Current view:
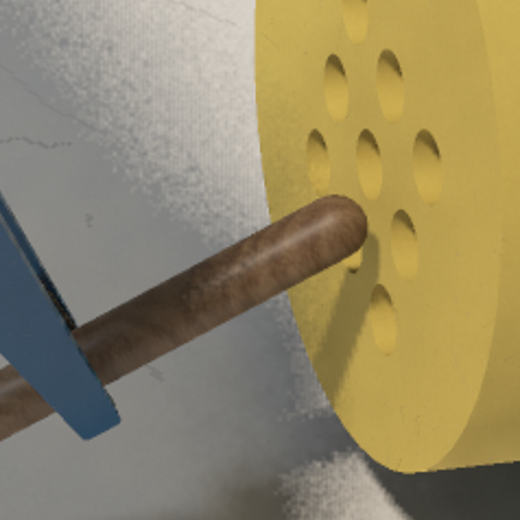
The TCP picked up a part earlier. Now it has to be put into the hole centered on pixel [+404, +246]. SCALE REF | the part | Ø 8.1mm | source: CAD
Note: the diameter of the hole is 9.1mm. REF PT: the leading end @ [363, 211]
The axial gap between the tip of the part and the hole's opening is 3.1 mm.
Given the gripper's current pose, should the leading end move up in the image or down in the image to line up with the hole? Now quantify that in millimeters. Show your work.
Leading end at [363, 211], hole at [404, 246]
Gap along the axis ≈ 3.1 mm
Pushed straight in, it lands at [387, 209]
Its miss has a component of 38.5 px up in the image
Scale that way ≈ 8.2 px/mm
Offset = 38.5 / 8.2 = 4.7 mm
So: down, 4.7 mm
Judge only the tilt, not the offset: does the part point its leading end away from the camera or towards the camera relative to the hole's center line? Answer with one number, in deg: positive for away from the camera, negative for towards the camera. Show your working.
If it were straight, the part would be seen about 71° from end-on
It's seen about 88° from end-on
Its back end leans 88 - 71 = 17° away from the camera, so its leading end points towards the camera
So: -17
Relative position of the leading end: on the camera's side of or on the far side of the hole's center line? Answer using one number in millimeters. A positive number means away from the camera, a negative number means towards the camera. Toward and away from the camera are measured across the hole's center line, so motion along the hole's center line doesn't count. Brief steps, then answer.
Leading end at [363, 211], hole at [404, 246]
Gap along the axis ≈ 3.1 mm
Pushed straight in, it lands at [387, 209]
Its miss has a component of 12.4 px away from the camera
Scale that way ≈ 2.9 px/mm
Offset = 12.4 / 2.9 = 4.3 mm
So: 4.3
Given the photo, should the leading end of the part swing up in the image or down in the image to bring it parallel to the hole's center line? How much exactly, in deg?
down, 22 degrees
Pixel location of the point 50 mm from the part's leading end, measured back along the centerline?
[7, 401]
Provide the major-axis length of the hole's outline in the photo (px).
75 px
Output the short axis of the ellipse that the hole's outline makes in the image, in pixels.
27 px
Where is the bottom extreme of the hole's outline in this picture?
[408, 283]
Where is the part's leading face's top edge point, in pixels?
[356, 198]
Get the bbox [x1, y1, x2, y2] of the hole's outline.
[390, 209, 418, 283]
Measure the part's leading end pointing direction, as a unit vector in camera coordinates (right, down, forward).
[0.86, -0.48, -0.16]
